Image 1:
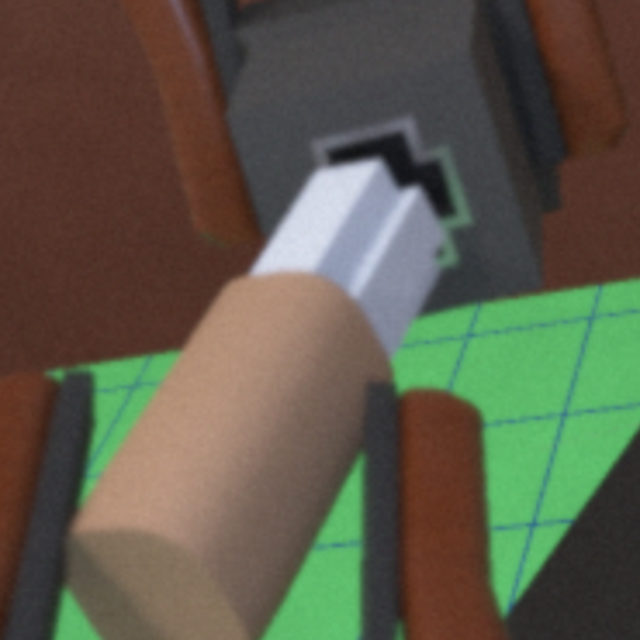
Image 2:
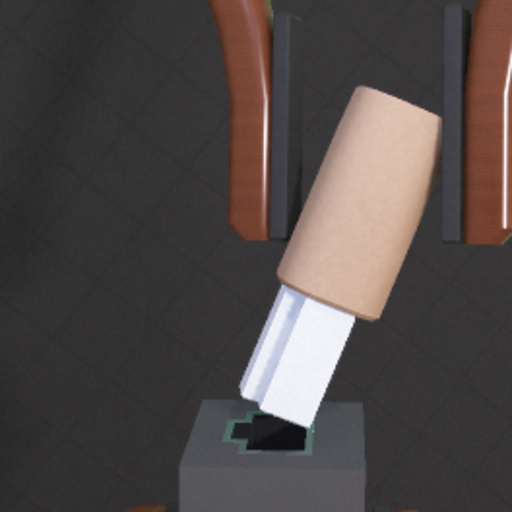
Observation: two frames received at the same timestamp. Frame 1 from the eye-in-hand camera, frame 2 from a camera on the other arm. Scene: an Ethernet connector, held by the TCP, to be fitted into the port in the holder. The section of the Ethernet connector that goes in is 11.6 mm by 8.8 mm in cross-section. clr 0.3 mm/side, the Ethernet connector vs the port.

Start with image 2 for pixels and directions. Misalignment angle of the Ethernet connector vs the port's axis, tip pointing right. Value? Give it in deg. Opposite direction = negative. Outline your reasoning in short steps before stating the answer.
Tip at (279, 407)
30 mm back along its center line: (371, 190)
If it were straight, that would be at (283, 174)
The difference has a component of 89.4 px right
At about 7.97 px/mm, that's 89.4 / 7.97 = 11.2 mm
Its back end leans asin(11.2 / 30) = 22° that way, so its tip points left
Final answer: -22

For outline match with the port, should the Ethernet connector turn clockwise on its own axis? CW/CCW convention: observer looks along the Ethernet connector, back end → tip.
Yes

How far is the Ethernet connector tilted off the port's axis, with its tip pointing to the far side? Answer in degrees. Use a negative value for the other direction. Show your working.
If it were straight, the Ethernet connector would be seen about 69° from end-on
It's seen about 78° from end-on
Its back end leans 78 - 69 = 9° to the far side, so its tip points to the near side
Final answer: -9

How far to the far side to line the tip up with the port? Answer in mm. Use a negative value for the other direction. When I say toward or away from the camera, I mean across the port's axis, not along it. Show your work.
Image 2: tip at (279, 407), port at (278, 432)
Image 1: tip at (379, 218), port at (385, 202)
Let g be the gap along the axis, d the offset away from image 2's camera, and s the offset to the right in image 2
s ≈ 0.2 mm
In image 2 it looks 3.0 mm out along the axis: 0.93 g + 0.37 d = 3.0
In image 1 it looks 1.4 mm out along the axis: 0.44 g + 0.79 d + 0.43 s = 1.4
Solving: g = 3.3 mm, d = -0.2 mm
Final answer: 0.2
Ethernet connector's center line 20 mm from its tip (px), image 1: (282, 383)
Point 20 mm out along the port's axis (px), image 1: (366, 317)
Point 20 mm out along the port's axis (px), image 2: (280, 279)
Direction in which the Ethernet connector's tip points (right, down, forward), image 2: [-0.39, 0.92, -0.02]
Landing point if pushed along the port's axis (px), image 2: (279, 432)
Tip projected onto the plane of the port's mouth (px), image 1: (382, 201)

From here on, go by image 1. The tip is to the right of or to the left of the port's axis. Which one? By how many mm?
0.2 mm left
